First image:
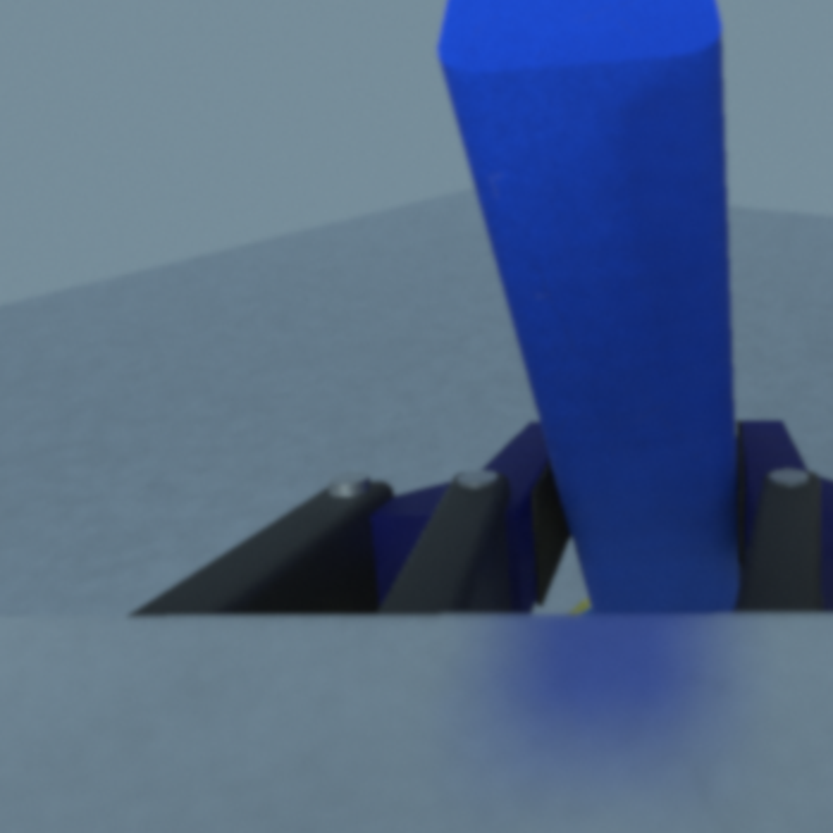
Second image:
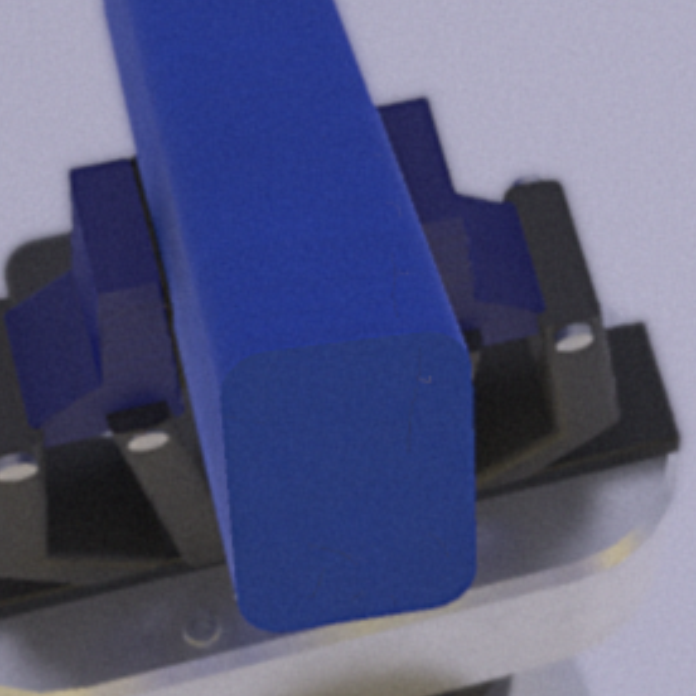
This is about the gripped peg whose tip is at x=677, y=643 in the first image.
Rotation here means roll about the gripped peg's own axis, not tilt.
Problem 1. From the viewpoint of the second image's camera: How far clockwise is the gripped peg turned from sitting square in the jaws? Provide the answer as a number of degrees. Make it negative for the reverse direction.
6

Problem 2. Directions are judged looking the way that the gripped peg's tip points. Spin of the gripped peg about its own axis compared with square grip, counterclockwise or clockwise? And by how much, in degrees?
Counterclockwise, 6°

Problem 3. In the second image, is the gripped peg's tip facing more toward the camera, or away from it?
Toward
